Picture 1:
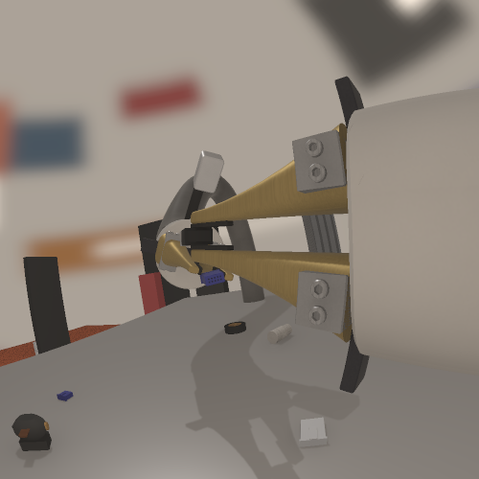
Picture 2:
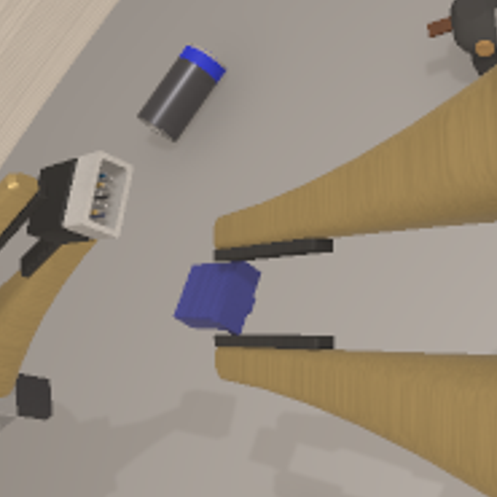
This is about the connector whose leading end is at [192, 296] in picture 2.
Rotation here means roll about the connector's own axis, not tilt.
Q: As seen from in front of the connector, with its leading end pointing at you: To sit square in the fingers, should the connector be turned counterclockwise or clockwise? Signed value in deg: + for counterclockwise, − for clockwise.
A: -25
